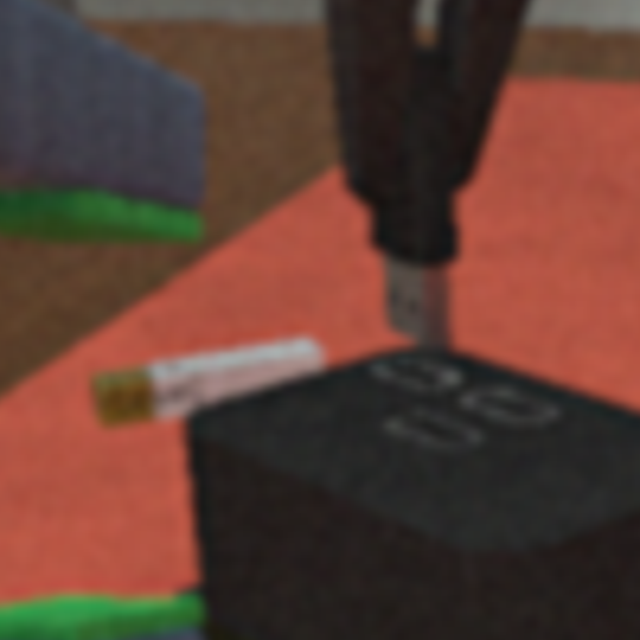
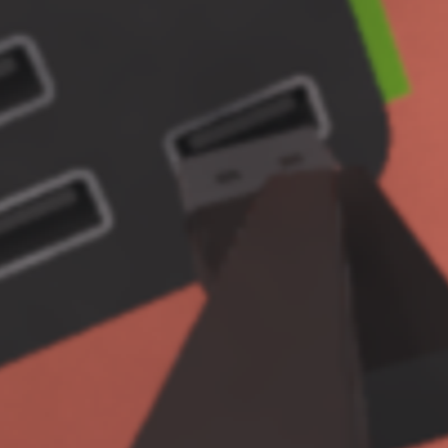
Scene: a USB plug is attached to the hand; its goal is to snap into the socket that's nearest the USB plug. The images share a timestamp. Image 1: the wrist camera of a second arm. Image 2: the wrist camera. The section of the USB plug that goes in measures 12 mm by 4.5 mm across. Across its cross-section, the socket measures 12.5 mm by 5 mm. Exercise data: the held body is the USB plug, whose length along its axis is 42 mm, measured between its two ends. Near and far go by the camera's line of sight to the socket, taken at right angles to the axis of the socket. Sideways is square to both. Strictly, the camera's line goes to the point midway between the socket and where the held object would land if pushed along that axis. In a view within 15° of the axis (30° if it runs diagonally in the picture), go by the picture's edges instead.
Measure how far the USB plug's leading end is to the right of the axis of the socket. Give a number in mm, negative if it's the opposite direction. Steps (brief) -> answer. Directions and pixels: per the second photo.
Tip at x=248, y=166, socket at x=247, y=134
Gap along the axis ≈ 5.9 mm
Pushed straight in, it lands at x=233, y=140
Its miss has a component of 15.5 px to the left
Scale that way ≈ 11.6 px/mm
Offset = 15.5 / 11.6 = 1.3 mm
=> -1.3
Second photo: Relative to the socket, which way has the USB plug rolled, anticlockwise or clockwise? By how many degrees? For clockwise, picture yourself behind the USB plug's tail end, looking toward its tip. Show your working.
Across its tip, its midline runs from x=179, y=184 to x=316, y=148
Matched to the socket, that would run from x=182, y=194 to x=314, y=138
So it's rolled about 9° clockwise
=> 9° clockwise
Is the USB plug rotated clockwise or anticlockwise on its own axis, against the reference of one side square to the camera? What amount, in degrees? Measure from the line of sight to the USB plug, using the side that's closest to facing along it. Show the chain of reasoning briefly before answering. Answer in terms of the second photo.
Across its tip, its midline runs from x=179, y=184 to x=316, y=148
Square to the camera, that would run from x=186, y=202 to x=310, y=130
So it's rolled about 18° clockwise
=> 18° clockwise
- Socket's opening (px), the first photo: x=416, y=373
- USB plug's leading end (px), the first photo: x=419, y=337
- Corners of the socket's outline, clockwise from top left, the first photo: x=375, y=368, x=403, y=360, x=457, y=379, x=429, y=387
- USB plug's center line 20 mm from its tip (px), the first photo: x=411, y=200
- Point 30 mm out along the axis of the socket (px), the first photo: x=403, y=169
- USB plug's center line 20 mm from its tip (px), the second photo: x=309, y=268
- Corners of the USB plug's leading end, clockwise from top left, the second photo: x=173, y=160, x=312, y=124, x=321, y=172, x=184, y=208
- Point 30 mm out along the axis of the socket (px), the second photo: x=341, y=286
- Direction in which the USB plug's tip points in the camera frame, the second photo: [-0.30, -0.45, 0.84]
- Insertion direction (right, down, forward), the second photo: [-0.30, -0.45, 0.84]
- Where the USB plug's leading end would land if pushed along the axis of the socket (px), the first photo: x=421, y=375
